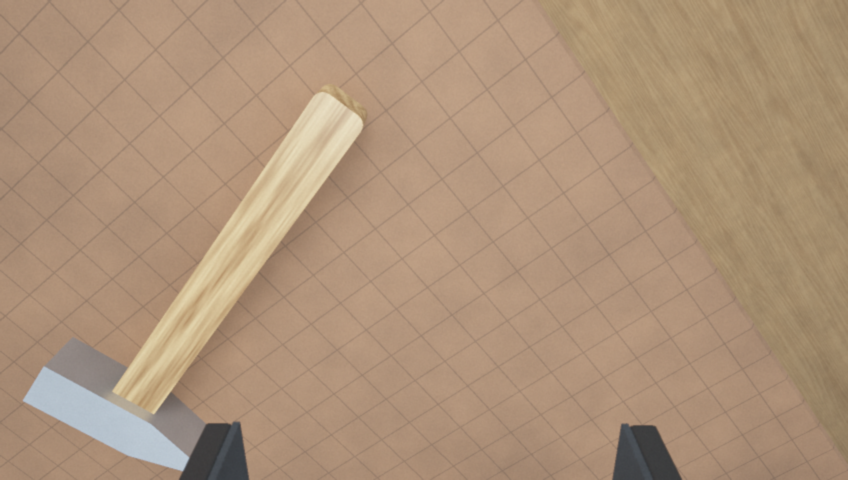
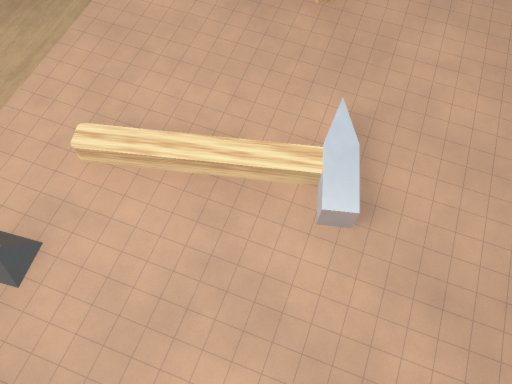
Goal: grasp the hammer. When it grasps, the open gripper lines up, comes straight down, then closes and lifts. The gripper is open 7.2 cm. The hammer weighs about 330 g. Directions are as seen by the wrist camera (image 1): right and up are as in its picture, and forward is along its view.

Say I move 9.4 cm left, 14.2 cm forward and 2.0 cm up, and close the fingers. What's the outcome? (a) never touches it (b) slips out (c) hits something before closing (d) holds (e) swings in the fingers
d

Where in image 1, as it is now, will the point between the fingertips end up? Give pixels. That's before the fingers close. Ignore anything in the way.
(208, 295)

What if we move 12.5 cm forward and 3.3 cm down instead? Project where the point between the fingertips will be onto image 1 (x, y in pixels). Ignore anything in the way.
(426, 431)

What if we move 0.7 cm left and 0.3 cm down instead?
(394, 478)

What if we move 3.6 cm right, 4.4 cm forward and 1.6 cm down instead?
(560, 460)

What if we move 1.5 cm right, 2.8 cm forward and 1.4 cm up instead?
(491, 362)

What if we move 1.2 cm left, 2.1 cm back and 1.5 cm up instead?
(355, 416)

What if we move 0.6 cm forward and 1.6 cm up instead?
(429, 375)

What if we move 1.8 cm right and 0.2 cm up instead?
(523, 454)

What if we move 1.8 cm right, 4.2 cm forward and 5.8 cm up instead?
(494, 186)
